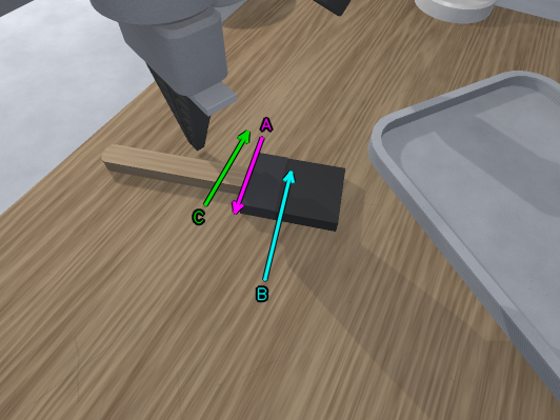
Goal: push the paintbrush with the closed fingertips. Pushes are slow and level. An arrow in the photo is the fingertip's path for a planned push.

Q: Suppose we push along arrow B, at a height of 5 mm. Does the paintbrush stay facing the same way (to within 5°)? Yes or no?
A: No
